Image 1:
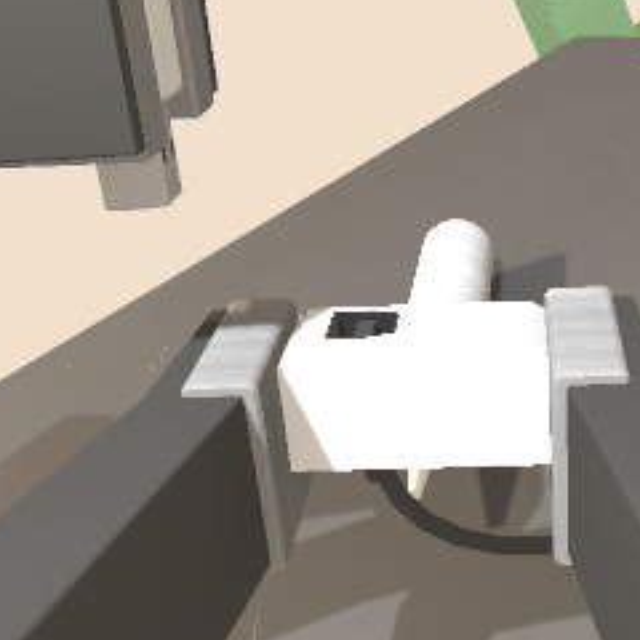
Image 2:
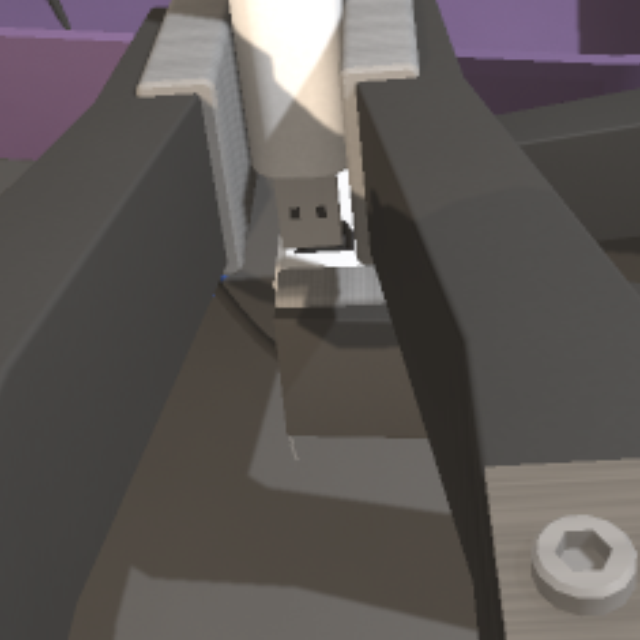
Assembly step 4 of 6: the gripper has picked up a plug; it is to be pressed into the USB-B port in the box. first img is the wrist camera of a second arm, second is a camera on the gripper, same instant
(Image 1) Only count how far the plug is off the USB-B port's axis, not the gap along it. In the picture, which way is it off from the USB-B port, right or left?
left
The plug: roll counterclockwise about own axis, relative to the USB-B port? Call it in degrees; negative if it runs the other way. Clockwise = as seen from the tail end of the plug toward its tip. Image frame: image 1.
0.3
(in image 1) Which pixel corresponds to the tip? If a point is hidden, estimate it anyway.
(146, 201)
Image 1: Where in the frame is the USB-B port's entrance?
(363, 323)
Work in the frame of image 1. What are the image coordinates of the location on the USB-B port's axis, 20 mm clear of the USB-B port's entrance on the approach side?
(347, 164)
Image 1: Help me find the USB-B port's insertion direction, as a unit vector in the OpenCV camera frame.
[0.05, 0.88, 0.47]
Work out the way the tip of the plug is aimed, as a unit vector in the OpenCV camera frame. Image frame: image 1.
[0.05, 0.88, 0.47]
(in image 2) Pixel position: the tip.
(313, 233)
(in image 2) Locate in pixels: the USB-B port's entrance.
(325, 236)
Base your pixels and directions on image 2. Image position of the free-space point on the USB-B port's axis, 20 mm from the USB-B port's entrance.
(312, 129)
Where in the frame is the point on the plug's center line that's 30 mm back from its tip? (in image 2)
(289, 33)
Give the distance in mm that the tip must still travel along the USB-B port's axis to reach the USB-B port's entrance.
16.9 mm
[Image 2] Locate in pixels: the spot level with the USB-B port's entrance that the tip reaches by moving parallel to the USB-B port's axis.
(324, 330)
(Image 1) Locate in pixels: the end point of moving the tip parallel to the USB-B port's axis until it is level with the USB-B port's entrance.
(171, 333)
